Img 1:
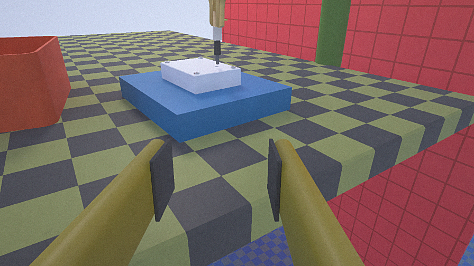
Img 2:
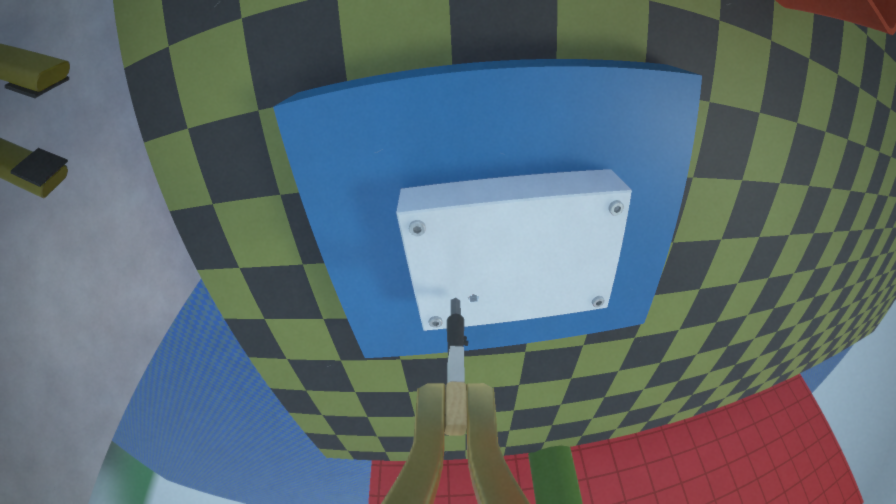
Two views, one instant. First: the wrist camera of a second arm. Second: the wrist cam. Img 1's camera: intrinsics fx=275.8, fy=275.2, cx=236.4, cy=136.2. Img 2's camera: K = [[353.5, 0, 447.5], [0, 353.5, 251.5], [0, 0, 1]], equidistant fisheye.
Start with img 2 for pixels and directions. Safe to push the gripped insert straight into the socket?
Not yet. Swing the gripped insert's tail end 3° right, pivoting on its tip. Twist it 12° counterclockwise, as seen from its tail end. Shift the gripped insert 6 mm right and 4 mm farther from the camera. Then push it straight in.
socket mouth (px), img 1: (217, 66)
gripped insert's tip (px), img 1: (217, 64)
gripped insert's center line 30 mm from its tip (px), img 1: (217, 31)
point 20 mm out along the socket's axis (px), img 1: (216, 46)
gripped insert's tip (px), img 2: (455, 301)
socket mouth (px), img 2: (473, 298)
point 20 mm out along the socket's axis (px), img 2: (478, 342)
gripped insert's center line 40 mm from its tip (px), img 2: (455, 404)
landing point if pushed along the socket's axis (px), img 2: (454, 293)
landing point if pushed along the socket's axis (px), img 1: (217, 68)
